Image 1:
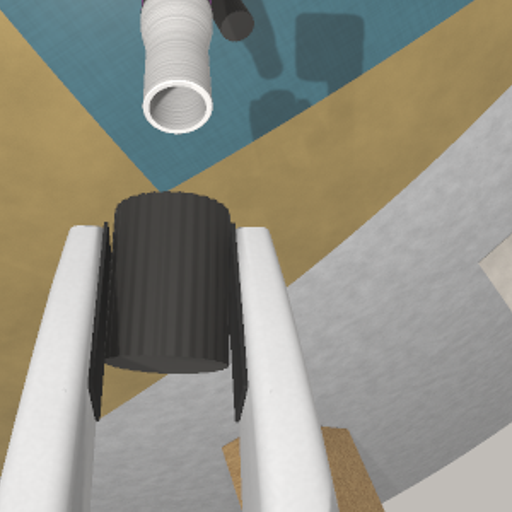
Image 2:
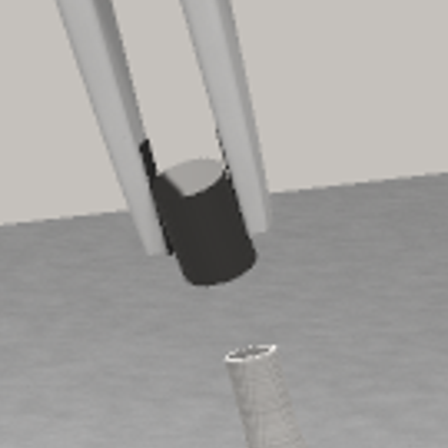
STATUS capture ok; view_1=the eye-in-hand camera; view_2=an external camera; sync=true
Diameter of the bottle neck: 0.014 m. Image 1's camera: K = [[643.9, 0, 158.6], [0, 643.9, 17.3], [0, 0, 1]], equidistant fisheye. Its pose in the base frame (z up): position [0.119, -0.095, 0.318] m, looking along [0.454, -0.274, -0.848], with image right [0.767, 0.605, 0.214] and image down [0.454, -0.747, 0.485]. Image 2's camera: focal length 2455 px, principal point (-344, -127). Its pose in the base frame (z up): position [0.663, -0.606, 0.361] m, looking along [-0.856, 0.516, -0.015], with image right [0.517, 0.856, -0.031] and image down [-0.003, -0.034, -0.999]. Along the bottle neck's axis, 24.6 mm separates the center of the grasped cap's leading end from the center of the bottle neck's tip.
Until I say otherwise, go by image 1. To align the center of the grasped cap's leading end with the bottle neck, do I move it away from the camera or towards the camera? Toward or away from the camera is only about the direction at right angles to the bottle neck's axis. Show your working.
Image 1: leading end at (172, 214), bottle neck at (177, 108)
Image 2: leading end at (220, 265), bottle neck at (250, 352)
Let g be the gap along the axis, d the offset away from image 1's camera, and s the offset to the right in image 1
s ≈ -1.1 mm
In image 1 it looks 18.5 mm out along the axis: 0.64 g + 0.77 d = 18.5
In image 2 it looks 23.4 mm out along the axis: 0.98 g - 0.2 d - 0.03 s = 23.4
Solving: g = 24.6 mm, d = 3.6 mm
Answer: towards

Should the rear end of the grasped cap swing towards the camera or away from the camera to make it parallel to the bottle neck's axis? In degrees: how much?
towards, 19°
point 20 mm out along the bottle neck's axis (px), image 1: (178, 180)
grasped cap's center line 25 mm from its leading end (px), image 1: (166, 355)
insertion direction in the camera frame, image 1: [0.02, -0.52, 0.85]
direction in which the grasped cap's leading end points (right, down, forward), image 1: [0.05, -0.77, 0.63]
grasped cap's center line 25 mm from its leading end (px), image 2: (188, 184)
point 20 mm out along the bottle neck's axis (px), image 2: (230, 278)
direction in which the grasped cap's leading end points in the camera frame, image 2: [0.38, 0.89, 0.26]
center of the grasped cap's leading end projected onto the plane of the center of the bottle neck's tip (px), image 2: (244, 356)
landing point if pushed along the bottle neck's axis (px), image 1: (172, 122)
